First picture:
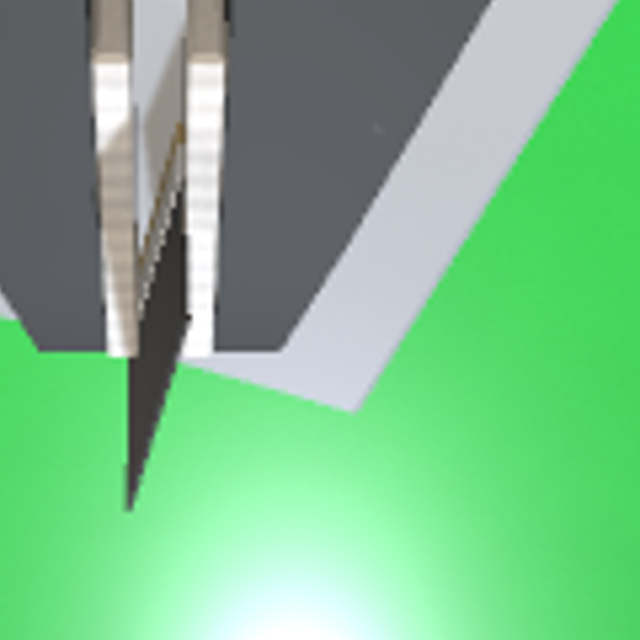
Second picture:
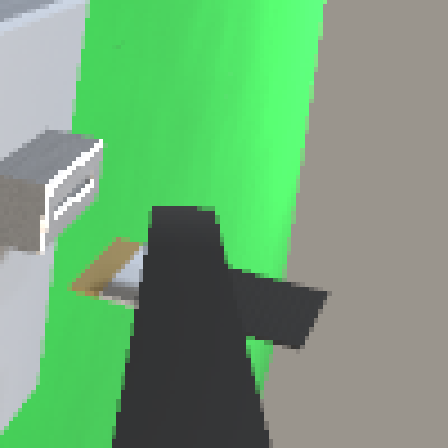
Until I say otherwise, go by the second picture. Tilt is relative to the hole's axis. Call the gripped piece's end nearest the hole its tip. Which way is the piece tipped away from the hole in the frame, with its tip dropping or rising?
rising
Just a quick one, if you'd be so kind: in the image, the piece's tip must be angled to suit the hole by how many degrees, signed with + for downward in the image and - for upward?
+1.9°
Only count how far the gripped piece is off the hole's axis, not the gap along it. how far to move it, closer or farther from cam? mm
closer, 3 mm
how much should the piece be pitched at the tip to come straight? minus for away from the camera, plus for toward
+5.4°
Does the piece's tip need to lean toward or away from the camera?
It needs to lean toward the camera.
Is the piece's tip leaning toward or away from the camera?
It's leaning away from the camera.
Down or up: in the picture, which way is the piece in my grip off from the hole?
down
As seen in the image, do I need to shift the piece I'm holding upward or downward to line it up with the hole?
upward
